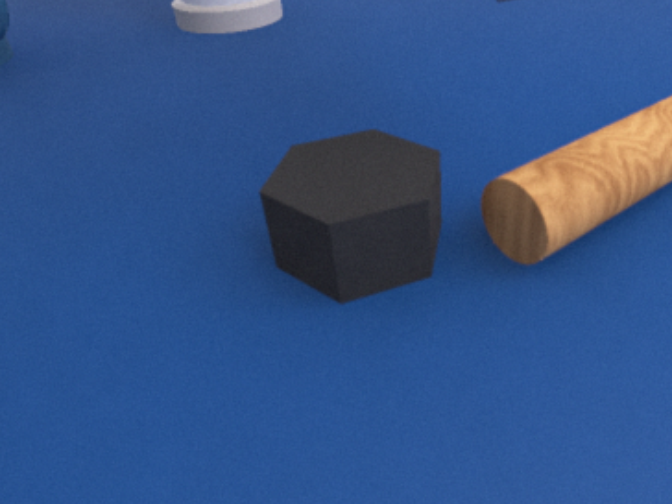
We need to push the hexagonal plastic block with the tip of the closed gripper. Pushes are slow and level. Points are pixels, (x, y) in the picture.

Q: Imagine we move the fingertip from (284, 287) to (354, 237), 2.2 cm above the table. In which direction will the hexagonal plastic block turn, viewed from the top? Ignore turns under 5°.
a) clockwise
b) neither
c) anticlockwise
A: c
